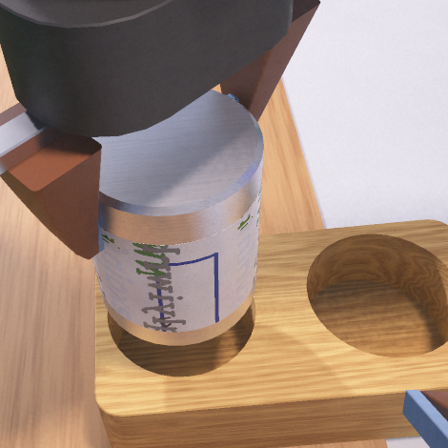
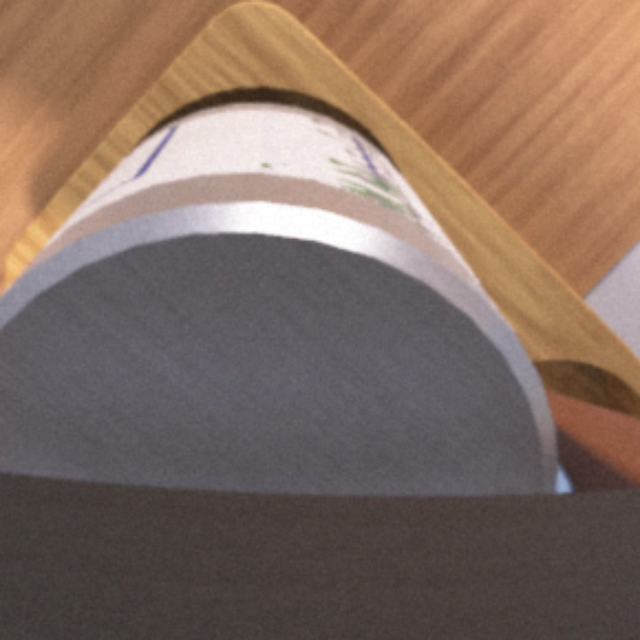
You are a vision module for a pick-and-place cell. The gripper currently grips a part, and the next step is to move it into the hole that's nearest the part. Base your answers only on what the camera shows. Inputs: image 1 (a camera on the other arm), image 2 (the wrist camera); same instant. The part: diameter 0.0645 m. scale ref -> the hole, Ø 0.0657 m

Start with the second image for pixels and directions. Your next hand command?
It's lined up and straight, so guide it straight in.
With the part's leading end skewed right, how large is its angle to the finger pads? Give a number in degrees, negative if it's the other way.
0
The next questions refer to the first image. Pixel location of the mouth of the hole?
[180, 309]
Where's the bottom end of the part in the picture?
[177, 280]
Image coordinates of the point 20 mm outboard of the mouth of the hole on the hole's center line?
[178, 282]
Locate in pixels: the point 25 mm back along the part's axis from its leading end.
[174, 242]
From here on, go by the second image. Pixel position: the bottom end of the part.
[256, 277]
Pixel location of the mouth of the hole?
[259, 244]
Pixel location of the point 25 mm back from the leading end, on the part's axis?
[253, 327]
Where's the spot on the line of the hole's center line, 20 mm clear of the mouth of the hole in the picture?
[257, 274]
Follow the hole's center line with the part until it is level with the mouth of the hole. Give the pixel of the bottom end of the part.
[257, 244]
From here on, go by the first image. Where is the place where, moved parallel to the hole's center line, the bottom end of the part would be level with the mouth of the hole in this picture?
[180, 309]
